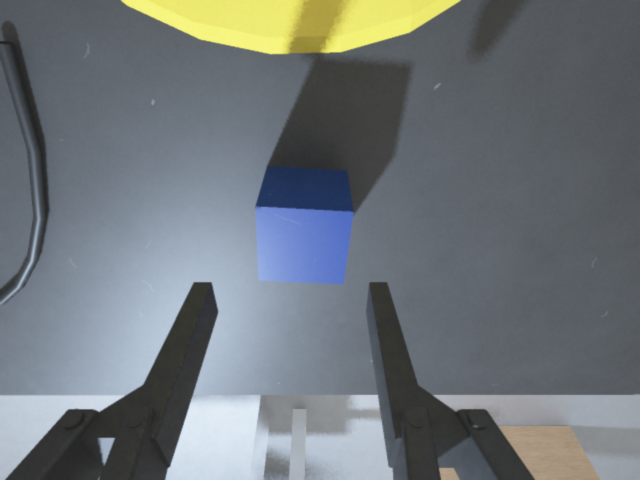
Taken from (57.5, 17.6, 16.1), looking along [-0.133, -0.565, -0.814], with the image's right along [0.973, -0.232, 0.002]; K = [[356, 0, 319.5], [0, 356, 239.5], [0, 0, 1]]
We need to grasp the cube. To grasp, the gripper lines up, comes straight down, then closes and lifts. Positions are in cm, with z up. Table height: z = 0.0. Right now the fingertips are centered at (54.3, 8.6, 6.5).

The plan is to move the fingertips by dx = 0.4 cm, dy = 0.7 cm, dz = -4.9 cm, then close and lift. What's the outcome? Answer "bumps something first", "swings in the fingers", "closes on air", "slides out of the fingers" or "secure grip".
secure grip

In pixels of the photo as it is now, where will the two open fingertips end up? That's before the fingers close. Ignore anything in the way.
(240, 213) and (361, 213)

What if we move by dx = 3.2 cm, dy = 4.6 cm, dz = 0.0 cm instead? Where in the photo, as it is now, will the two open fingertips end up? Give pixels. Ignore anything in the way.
(254, 167) and (451, 167)
